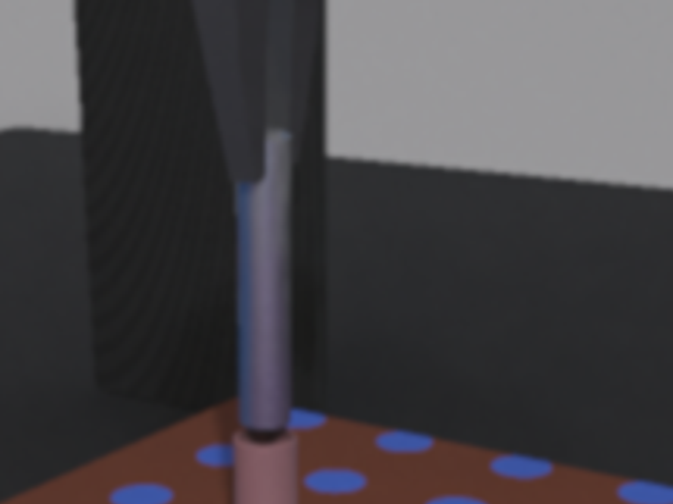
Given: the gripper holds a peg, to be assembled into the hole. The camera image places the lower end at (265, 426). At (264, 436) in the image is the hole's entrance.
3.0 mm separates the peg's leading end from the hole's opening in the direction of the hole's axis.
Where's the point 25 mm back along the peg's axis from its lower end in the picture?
(265, 347)
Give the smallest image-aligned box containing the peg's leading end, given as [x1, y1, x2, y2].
[246, 420, 285, 432]
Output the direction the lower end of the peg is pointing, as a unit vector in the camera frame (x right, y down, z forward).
[0.01, 0.94, 0.33]
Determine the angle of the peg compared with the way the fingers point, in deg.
3°
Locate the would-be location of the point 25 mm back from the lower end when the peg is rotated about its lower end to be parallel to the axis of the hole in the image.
(264, 348)
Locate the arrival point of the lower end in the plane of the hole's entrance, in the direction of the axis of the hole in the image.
(266, 435)
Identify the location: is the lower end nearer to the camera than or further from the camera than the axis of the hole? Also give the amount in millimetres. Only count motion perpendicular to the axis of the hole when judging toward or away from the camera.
Unclear from this view: probably between 1.0 mm nearer and 11.0 mm further. A closer look or another angle would help.
